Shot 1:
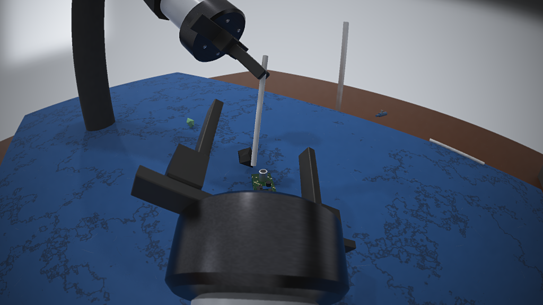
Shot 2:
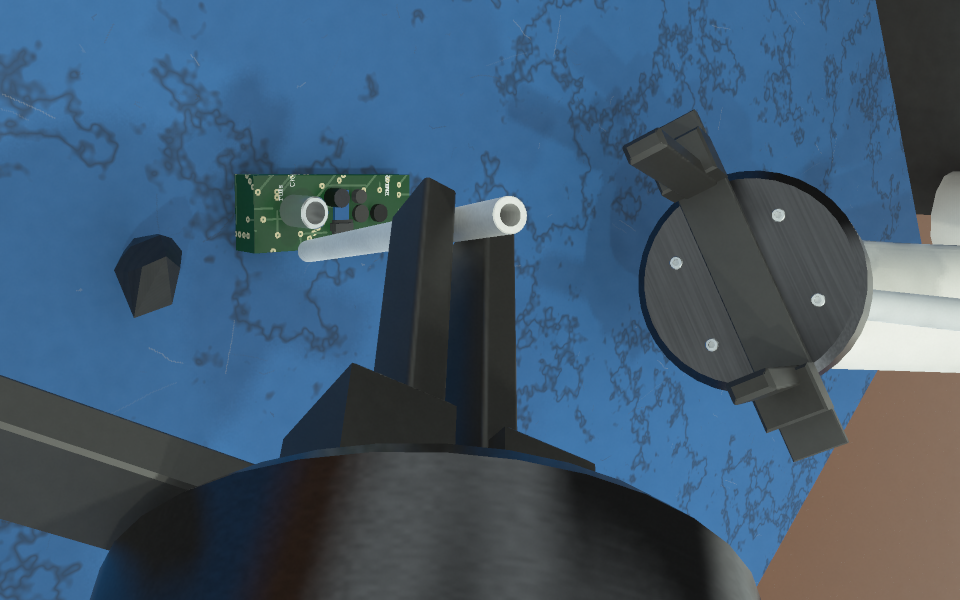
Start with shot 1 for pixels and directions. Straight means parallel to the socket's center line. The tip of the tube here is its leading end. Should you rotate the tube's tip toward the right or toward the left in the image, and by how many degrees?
Toward the right, 6°
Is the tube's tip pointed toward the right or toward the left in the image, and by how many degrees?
Toward the left, 6°
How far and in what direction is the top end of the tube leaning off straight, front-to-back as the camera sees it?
20° away from the camera
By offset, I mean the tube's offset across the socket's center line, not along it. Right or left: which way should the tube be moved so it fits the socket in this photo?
right
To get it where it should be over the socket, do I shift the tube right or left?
right
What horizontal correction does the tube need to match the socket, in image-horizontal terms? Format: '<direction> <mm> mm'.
right 11.4 mm
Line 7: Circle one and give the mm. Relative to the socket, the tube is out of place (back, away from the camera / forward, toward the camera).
Back, away from the camera, 4.5 mm
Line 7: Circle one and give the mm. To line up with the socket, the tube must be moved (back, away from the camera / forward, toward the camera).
Forward, toward the camera, 4.5 mm
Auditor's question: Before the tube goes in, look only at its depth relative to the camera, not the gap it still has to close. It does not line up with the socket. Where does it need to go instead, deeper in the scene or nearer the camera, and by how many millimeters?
Nearer the camera, 4.5 mm
